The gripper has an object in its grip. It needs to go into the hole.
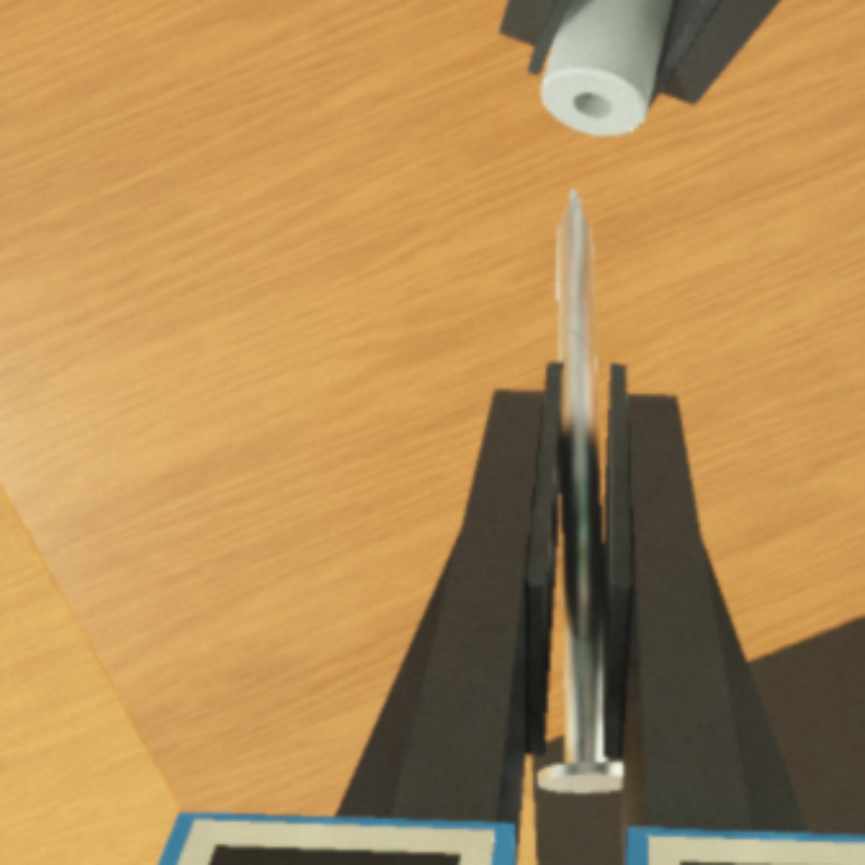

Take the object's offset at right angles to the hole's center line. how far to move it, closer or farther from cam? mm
closer, 1.4 mm
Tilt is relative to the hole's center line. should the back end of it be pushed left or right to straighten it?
left
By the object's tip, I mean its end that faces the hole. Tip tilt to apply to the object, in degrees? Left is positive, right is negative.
-12°
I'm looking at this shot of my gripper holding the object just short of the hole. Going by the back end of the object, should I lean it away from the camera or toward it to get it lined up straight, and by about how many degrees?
Away from the camera, 12°
